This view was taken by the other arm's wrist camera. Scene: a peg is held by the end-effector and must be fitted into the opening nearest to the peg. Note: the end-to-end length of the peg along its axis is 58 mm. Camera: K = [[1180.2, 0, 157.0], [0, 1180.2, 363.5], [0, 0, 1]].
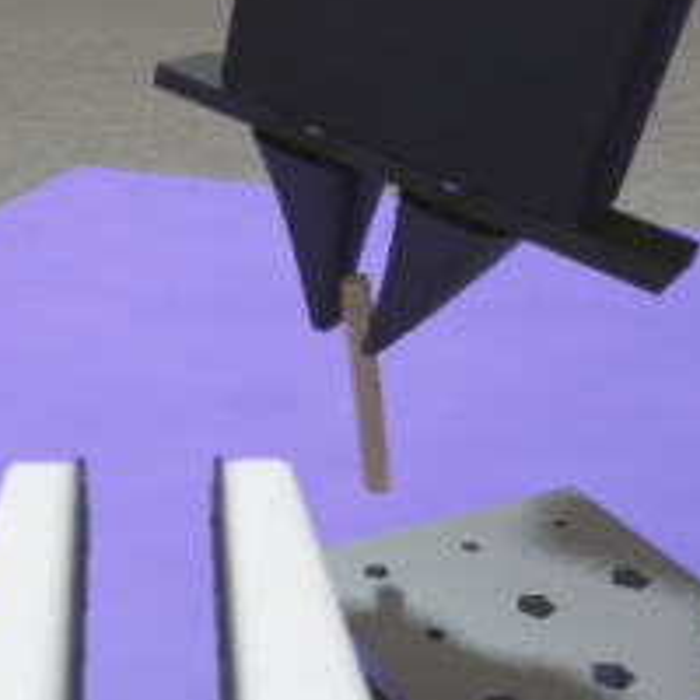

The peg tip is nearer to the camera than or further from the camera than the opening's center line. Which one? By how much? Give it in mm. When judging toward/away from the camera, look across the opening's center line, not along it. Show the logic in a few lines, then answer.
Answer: Lower end at (377, 487), opening at (376, 571)
Gap along the axis ≈ 26.0 mm
Pushed straight in, it lands at (373, 572)
Its miss has a component of 1.0 px nearer to the camera
Scale that way ≈ 2.2 px/mm
Offset = 1.0 / 2.2 = 0.5 mm
Answer: 0.5 mm nearer
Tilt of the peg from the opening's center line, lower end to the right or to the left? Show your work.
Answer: Lower end at (377, 487)
50 mm back along its center line: (357, 307)
If it were straight, that would be at (387, 305)
The difference has a component of 29.3 px to the left
At about 4.3 px/mm, that's 29.3 / 4.3 = 6.8 mm
Its rear end leans asin(6.8 / 50) = 8° that way, so its lower end points to the right
Answer: Right
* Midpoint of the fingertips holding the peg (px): (352, 336)
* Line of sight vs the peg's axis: 58°
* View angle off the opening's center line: 55°
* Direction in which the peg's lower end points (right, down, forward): [0.17, 0.89, 0.42]
